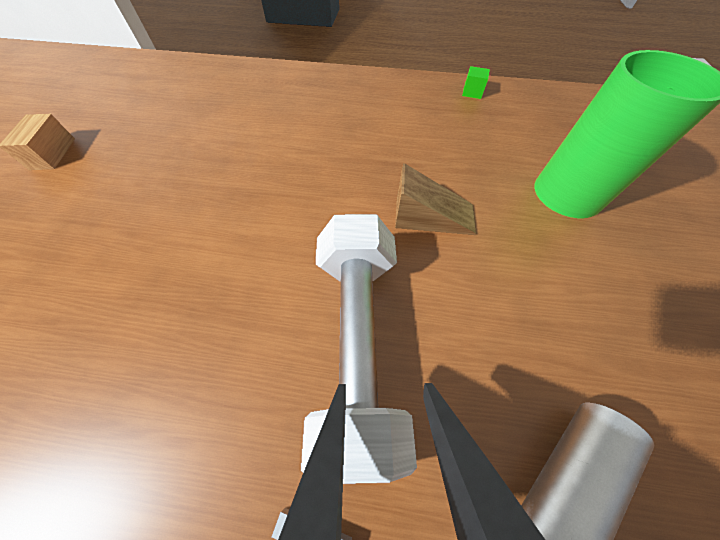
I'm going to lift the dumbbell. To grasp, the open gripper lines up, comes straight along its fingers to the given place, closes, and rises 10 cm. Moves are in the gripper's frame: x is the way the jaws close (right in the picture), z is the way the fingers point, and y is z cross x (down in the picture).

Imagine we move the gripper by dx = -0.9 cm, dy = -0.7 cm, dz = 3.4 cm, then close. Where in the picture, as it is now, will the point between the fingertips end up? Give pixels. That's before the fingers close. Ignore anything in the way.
(366, 340)

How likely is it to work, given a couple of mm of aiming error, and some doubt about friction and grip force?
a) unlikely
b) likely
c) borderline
a
